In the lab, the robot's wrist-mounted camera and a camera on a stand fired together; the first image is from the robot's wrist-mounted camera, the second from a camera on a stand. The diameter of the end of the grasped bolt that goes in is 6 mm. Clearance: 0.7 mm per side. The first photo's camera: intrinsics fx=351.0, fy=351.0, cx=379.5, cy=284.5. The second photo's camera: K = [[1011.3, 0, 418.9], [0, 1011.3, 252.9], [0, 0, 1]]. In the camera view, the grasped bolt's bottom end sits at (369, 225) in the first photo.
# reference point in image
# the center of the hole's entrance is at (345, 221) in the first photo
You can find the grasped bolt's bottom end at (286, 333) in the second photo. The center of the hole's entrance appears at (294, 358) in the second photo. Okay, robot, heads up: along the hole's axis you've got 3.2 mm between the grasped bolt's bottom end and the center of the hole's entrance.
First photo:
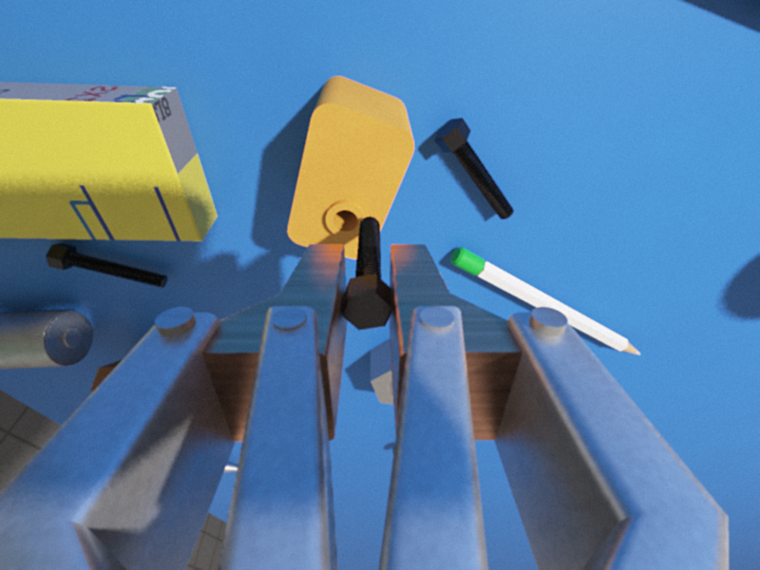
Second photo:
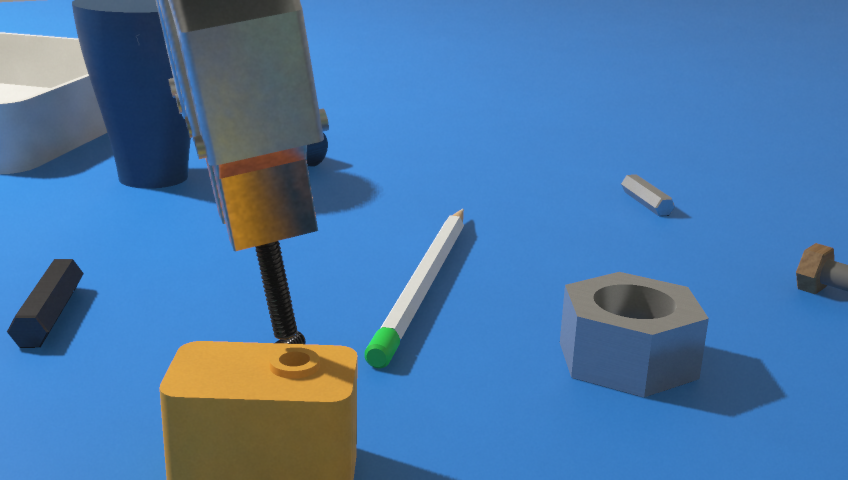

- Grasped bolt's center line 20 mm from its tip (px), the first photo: (368, 258)
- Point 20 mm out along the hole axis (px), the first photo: (341, 262)
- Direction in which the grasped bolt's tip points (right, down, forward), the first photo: [-0.01, -0.54, 0.84]
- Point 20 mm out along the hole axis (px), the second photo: (293, 282)
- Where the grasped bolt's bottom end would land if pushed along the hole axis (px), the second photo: (286, 345)
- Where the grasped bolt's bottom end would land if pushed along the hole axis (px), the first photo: (369, 219)
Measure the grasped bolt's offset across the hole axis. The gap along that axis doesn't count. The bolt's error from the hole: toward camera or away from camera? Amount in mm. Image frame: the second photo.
Away from camera, 7.0 mm.
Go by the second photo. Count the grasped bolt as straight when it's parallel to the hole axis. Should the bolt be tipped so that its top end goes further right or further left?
right
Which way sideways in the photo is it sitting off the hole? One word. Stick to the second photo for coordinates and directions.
left
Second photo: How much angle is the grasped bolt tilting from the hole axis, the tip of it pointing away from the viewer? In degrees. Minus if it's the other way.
2.3
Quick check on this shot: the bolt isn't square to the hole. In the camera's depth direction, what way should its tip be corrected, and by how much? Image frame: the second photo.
Toward the camera, 2.3°
